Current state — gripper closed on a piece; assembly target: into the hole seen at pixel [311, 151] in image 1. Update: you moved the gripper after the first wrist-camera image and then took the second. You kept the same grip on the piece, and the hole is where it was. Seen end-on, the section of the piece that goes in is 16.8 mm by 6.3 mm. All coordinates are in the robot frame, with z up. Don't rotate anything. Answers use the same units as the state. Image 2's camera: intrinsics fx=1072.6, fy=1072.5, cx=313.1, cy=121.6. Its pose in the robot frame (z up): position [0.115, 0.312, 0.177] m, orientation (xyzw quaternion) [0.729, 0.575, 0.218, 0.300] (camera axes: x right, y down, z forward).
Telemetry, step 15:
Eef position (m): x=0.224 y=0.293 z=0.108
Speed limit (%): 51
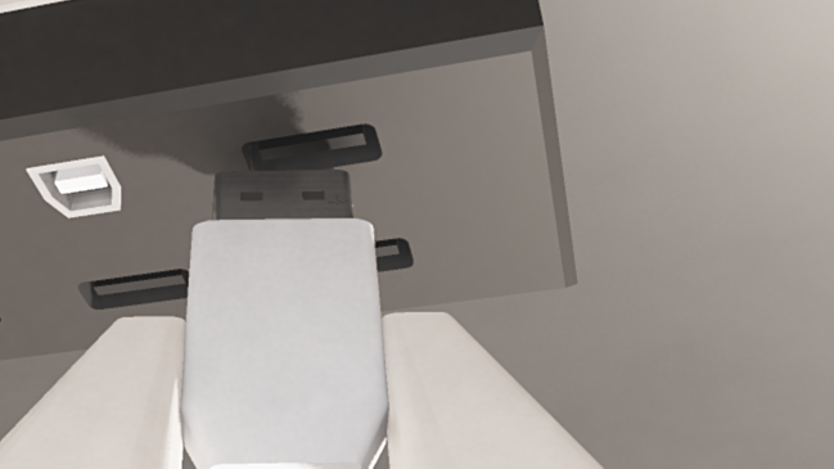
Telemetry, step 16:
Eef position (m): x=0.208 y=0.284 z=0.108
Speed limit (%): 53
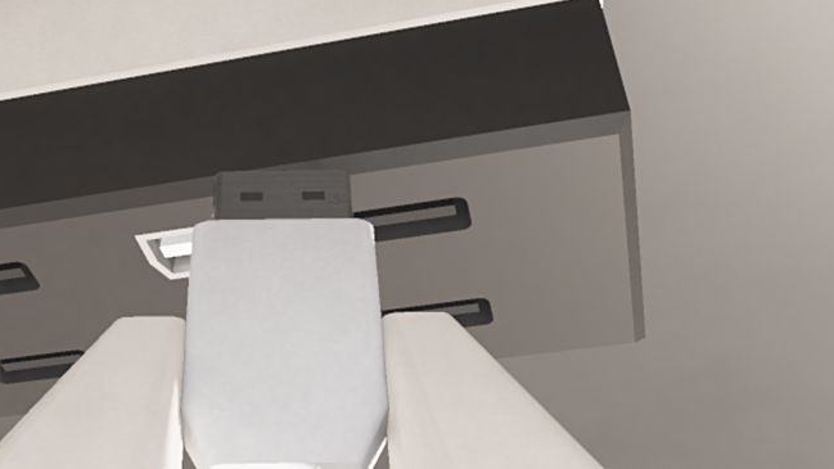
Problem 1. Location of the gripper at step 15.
x=0.224 y=0.293 z=0.108
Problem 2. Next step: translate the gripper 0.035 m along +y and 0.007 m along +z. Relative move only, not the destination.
x=0.000 y=0.035 z=0.007
